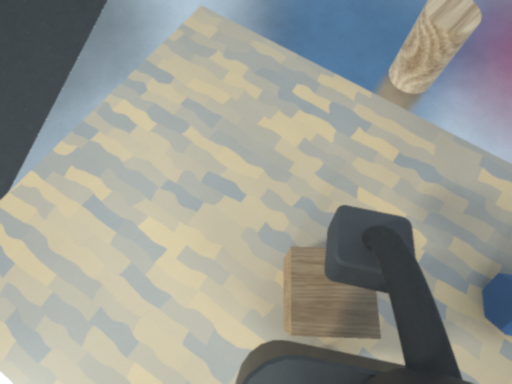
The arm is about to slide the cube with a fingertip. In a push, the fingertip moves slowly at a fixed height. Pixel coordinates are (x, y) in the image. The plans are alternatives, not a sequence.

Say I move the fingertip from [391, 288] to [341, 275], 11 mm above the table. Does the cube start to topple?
No.

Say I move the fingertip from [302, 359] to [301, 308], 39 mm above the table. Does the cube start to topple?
No

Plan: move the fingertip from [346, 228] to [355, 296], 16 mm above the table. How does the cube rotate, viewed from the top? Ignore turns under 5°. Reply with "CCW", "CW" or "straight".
CW

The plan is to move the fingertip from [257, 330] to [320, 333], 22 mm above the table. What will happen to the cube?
It slides, and turns counterclockwise by about 50° (seen from above).

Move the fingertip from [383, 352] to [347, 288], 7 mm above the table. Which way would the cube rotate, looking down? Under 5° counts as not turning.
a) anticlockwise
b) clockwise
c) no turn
a
